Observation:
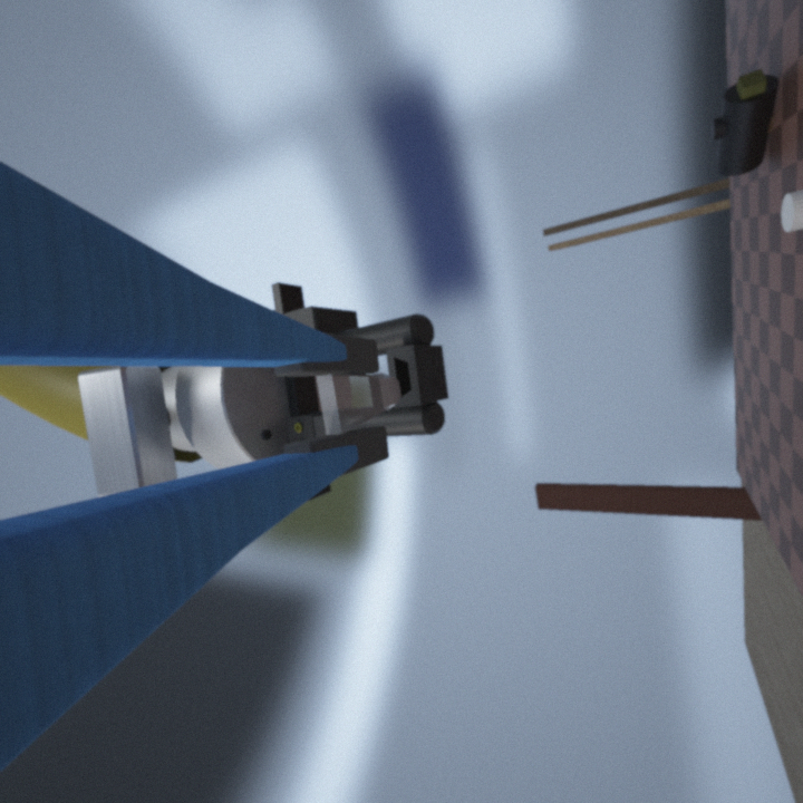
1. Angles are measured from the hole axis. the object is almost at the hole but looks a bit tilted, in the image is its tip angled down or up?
its tip is angled up.
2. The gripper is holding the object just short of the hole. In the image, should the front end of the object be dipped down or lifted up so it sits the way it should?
down
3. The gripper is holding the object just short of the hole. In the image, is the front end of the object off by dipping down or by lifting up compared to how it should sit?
up
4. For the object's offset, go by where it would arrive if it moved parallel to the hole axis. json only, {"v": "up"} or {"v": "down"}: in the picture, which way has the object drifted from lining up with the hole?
{"v": "down"}
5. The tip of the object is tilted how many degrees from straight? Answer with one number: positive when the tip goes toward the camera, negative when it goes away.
+3.3°
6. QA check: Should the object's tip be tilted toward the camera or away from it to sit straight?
The tip should be tilted 3.3° away from the camera.
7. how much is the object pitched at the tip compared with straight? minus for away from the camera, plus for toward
+3.3°
